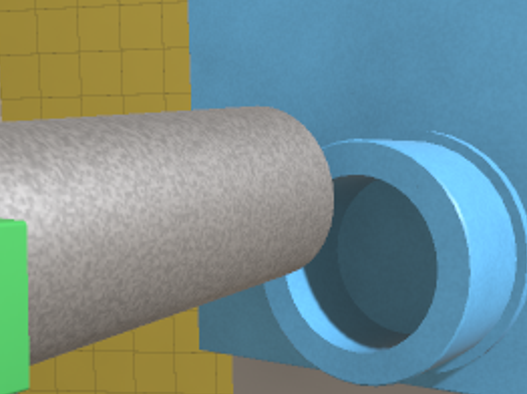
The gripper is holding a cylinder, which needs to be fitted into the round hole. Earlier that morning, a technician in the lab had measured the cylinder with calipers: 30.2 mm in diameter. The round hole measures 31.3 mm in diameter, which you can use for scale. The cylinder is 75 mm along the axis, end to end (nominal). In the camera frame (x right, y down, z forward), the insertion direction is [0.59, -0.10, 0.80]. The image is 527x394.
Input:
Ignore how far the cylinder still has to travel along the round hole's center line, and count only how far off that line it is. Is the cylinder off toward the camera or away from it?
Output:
away

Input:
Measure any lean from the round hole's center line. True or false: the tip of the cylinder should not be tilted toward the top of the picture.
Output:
True

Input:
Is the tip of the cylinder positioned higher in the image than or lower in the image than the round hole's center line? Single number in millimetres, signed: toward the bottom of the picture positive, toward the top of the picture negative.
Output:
-15
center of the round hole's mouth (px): [355, 264]
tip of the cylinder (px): [262, 192]
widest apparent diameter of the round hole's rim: 179 px
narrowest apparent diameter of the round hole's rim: 151 px
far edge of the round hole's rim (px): [285, 270]
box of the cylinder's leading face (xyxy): [199, 106, 333, 276]
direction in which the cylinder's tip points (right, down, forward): [0.59, -0.19, 0.79]
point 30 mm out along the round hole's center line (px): [245, 287]
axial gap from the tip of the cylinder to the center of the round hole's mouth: 7 mm
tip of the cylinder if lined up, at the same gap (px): [333, 269]
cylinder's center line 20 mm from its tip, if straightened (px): [182, 197]
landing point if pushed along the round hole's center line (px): [285, 191]
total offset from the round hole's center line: 20 mm
